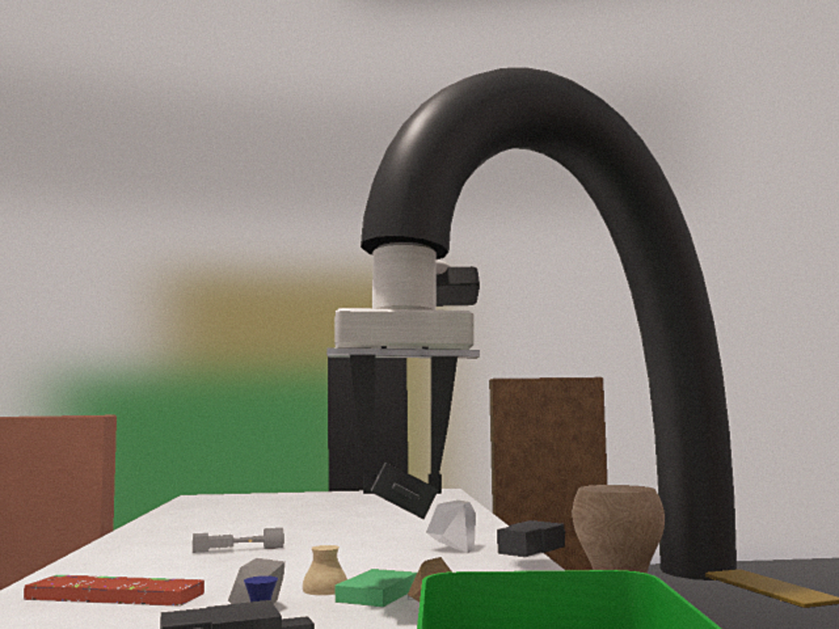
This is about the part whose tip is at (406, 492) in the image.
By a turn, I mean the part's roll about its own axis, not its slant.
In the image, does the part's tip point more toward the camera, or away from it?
Toward
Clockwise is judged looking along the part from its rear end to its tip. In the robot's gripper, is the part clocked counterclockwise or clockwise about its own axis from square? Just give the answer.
Counterclockwise
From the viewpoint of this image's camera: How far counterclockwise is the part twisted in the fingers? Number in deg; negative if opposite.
-27
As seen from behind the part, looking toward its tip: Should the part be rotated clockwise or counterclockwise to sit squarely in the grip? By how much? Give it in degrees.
Clockwise, 27°
